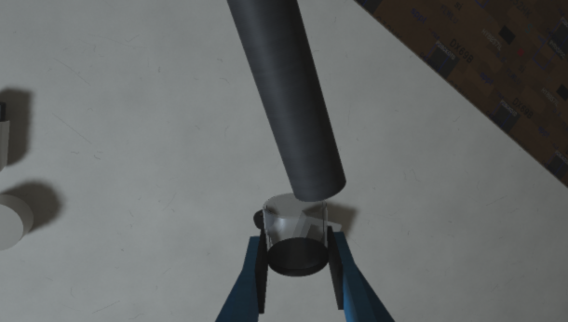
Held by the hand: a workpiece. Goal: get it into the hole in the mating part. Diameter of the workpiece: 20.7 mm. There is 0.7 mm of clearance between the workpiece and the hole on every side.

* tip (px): (319, 186)
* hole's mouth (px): (294, 203)
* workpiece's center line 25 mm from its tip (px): (301, 127)
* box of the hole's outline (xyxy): [266, 193, 323, 216]
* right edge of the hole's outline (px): (323, 202)
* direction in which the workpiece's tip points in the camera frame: [0.30, 0.86, 0.42]
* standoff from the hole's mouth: 6.4 mm
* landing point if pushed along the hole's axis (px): (320, 201)
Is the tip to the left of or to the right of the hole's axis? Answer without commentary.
right
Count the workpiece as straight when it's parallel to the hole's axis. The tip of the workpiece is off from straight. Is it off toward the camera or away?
away
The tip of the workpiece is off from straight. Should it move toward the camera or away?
toward
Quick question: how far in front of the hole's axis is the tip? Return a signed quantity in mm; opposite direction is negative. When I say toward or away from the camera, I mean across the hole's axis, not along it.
-1.0
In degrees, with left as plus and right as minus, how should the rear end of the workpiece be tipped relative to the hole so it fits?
-13°
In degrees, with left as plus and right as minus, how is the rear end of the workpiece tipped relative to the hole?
+13°
